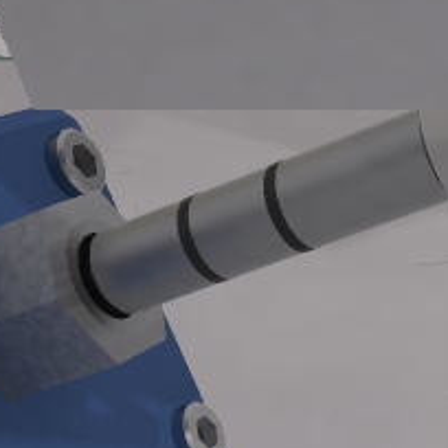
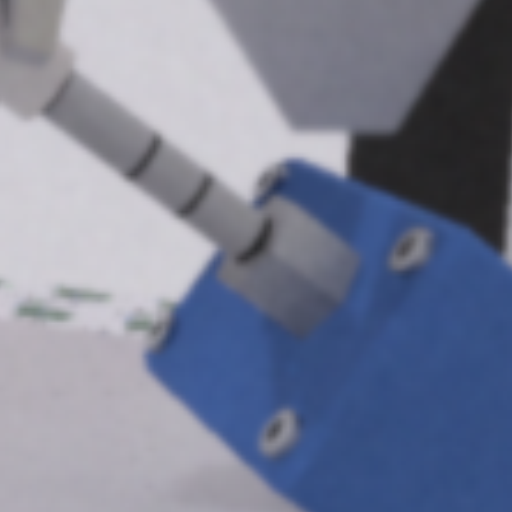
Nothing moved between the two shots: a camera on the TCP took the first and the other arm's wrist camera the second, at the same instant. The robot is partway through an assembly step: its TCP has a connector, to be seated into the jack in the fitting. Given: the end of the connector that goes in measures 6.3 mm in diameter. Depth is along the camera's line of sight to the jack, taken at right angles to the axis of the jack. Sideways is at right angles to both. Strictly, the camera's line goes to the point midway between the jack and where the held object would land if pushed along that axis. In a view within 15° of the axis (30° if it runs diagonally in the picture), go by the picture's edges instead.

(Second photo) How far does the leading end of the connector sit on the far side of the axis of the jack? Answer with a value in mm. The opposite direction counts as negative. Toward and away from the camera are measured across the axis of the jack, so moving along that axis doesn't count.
0

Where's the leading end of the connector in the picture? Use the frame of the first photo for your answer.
(109, 275)

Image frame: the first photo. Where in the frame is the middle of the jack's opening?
(108, 276)

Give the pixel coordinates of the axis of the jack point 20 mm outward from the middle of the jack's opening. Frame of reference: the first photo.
(330, 193)

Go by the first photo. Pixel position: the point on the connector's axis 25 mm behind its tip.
(393, 169)

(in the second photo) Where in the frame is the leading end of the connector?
(253, 240)

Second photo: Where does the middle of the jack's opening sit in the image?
(254, 240)

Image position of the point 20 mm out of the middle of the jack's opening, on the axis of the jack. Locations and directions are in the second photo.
(120, 140)

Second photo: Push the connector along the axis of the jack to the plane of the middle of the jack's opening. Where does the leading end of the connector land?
(254, 240)

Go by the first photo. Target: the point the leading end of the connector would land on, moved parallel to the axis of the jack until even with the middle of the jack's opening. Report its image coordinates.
(108, 276)
